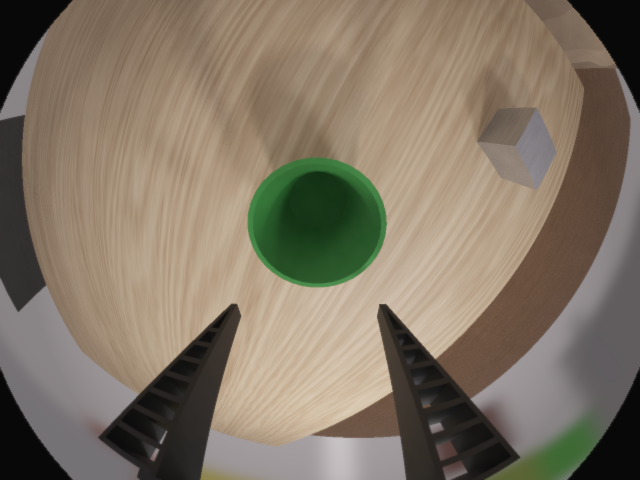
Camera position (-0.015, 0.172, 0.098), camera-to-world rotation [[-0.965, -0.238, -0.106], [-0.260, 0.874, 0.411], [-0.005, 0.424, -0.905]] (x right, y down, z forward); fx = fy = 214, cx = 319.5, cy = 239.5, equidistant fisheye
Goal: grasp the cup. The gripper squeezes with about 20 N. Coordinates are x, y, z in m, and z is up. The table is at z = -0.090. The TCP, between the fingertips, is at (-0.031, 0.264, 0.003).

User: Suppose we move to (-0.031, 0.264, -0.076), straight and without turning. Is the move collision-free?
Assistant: Yes

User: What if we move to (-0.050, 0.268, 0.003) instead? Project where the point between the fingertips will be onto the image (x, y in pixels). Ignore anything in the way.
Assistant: (333, 322)

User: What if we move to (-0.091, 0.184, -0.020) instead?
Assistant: (434, 205)

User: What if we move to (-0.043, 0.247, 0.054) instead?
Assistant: (339, 375)

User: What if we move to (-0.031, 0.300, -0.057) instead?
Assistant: (301, 294)
